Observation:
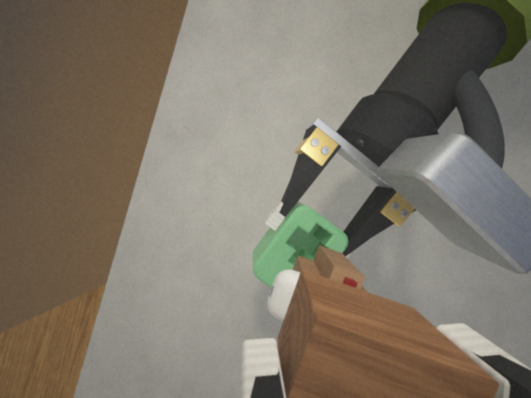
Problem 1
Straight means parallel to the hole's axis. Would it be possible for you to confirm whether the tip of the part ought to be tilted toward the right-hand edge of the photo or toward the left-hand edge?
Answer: It ought to be tilted toward the left-hand edge.
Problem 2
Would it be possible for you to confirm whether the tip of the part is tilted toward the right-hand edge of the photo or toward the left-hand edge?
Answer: It is tilted toward the right-hand edge.
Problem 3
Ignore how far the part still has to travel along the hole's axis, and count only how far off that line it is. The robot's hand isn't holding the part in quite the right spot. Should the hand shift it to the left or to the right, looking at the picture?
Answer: It should shift it to the right.
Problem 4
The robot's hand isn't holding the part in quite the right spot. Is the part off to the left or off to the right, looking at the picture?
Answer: It's off to the left.
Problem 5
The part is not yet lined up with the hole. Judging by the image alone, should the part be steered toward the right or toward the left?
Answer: Toward the right
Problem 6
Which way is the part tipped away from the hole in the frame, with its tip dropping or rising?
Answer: dropping
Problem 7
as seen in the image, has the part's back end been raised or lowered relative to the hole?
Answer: it's been raised.
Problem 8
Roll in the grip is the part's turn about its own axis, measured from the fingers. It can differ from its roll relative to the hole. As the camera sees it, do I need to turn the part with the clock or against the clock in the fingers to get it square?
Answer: against
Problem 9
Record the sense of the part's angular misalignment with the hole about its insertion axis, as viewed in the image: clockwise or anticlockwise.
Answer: anticlockwise
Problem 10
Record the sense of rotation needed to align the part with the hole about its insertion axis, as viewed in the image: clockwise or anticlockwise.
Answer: clockwise
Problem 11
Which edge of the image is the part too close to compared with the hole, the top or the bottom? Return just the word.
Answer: bottom
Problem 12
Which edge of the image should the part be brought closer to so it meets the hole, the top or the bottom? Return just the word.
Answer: top
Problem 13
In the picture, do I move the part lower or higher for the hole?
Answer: Move it higher in the picture.
